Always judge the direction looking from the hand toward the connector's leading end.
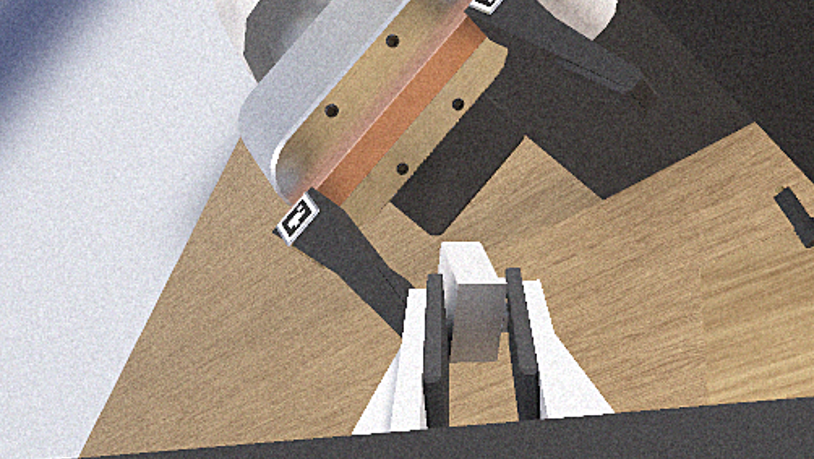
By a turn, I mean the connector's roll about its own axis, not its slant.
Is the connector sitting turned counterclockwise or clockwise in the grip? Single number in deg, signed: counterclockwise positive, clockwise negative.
-10
